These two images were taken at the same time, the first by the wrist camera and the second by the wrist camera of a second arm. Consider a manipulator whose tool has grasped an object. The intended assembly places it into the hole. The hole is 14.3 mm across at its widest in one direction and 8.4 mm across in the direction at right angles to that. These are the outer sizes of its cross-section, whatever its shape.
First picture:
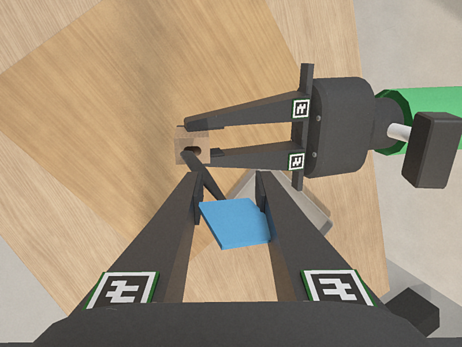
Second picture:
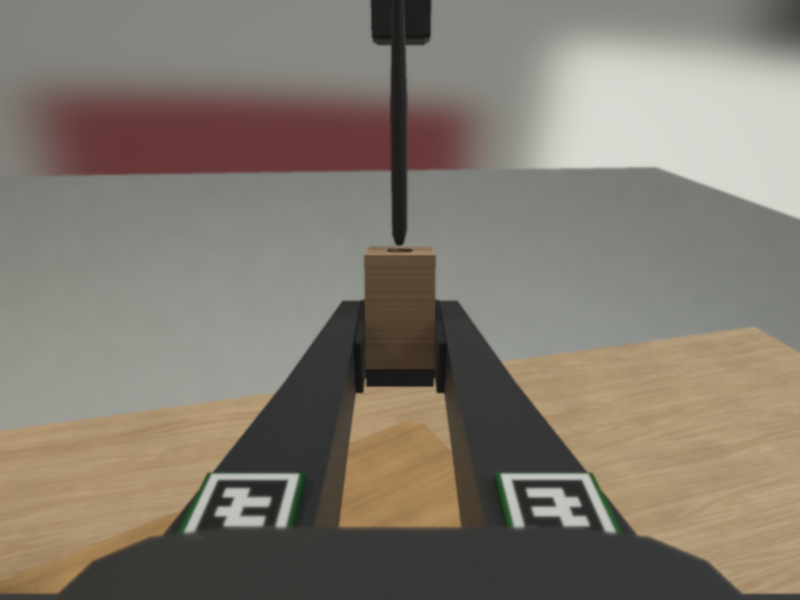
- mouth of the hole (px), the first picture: (192, 151)
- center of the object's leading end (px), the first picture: (185, 152)
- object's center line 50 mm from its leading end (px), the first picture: (203, 176)
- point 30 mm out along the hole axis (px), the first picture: (191, 164)
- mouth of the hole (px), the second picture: (400, 250)
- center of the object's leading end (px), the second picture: (399, 242)
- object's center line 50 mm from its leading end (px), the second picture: (398, 82)
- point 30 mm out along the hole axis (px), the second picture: (400, 155)
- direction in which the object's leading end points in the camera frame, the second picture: [0.01, 0.89, 0.45]
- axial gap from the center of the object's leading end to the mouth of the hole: 2.1 mm
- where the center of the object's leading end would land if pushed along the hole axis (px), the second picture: (399, 248)
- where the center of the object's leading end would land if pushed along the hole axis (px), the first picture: (185, 151)
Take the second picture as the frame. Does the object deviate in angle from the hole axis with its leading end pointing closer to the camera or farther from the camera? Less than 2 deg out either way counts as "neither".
farther
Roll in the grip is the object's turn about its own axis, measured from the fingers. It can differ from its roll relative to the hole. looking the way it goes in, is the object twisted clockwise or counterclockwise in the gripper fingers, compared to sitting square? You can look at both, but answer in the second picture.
clockwise
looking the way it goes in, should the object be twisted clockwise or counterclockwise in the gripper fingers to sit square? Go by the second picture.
counterclockwise
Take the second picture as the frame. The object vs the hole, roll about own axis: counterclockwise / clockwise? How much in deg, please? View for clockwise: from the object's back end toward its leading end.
clockwise, 6 deg
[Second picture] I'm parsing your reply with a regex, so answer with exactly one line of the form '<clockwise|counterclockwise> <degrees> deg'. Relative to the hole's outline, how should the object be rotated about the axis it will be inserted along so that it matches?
counterclockwise 6 deg
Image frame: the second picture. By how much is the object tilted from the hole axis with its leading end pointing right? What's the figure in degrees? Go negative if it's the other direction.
0
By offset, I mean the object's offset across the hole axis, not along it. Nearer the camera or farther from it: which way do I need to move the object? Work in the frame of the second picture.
Nearer the camera.
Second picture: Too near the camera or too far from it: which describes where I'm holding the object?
Too far from it.
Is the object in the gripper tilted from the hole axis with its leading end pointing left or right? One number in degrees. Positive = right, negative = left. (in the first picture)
-15
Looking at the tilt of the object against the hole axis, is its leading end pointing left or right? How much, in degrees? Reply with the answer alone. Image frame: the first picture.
left, 15 deg
